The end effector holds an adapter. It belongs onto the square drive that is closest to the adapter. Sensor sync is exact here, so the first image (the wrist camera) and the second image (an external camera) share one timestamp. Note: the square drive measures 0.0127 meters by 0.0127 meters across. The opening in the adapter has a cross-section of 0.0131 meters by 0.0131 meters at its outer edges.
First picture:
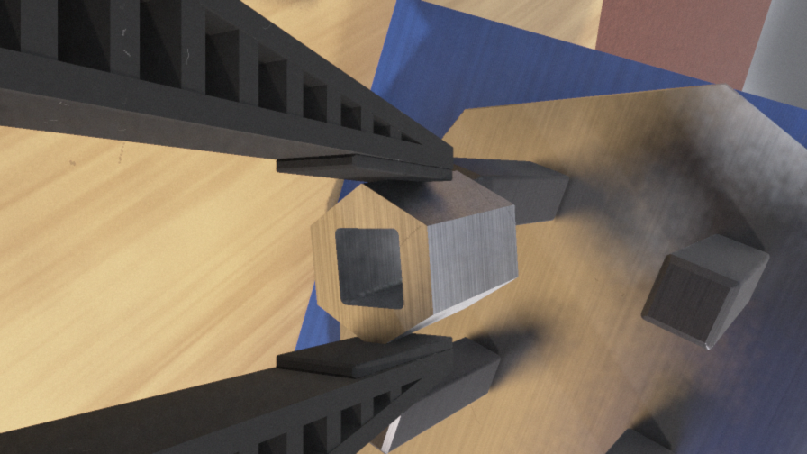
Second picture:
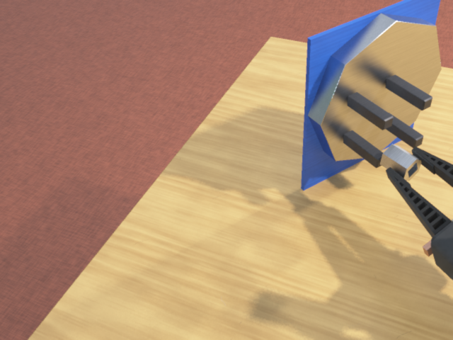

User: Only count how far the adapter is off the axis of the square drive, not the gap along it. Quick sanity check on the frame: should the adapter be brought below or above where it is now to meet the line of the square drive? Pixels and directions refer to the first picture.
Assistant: Above
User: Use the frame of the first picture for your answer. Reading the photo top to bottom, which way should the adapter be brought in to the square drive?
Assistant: Toward the top
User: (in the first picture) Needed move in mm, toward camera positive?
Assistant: -3.8 mm
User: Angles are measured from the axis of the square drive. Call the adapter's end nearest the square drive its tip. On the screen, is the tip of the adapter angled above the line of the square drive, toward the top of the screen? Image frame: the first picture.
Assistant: Yes
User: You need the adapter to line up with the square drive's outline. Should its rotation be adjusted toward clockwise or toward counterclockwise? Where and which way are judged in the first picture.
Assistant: It should be adjusted toward clockwise.
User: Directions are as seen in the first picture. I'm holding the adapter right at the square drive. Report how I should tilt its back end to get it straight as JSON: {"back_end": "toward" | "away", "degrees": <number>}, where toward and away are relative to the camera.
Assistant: {"back_end": "toward", "degrees": 2.4}
